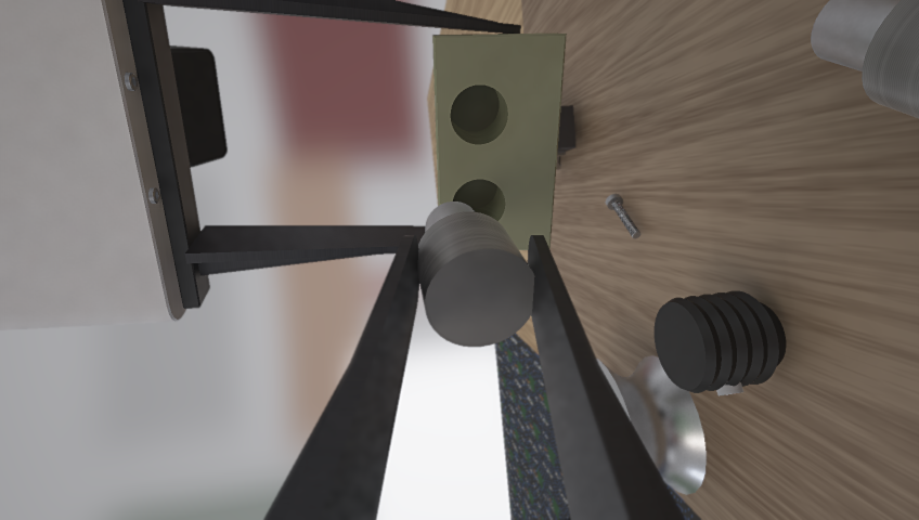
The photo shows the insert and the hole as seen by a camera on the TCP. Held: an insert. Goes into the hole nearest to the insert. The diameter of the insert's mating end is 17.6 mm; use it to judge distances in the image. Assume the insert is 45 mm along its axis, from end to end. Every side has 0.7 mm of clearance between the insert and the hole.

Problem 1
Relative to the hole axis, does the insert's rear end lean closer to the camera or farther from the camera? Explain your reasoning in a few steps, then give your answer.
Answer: If it were straight, the insert would be seen about 22° from end-on
It's seen about 25° from end-on
Its rear end leans 25 - 22 = 3° farther from the camera, so its tip points closer to the camera
=> farther
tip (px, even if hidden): (451, 226)
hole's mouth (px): (478, 205)
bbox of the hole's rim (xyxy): [452, 179, 505, 229]
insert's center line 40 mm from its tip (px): (477, 289)
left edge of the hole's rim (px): (452, 210)
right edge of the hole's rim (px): (505, 199)
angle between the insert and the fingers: 12 degrees
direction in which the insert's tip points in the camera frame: [-0.17, -0.46, 0.87]
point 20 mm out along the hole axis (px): (484, 225)
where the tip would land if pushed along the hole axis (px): (449, 207)
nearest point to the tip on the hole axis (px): (484, 223)
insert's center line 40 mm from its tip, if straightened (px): (458, 285)
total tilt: 7 degrees
